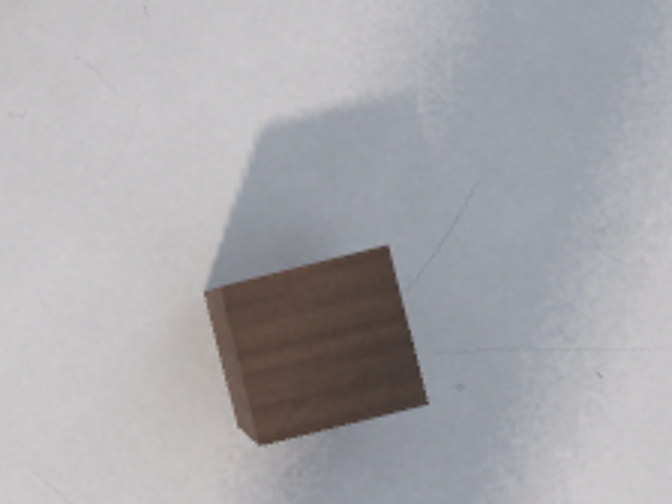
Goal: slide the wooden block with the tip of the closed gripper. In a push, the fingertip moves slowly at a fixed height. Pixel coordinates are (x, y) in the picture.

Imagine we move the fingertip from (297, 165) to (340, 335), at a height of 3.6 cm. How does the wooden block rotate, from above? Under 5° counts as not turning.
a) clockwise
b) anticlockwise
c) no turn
a
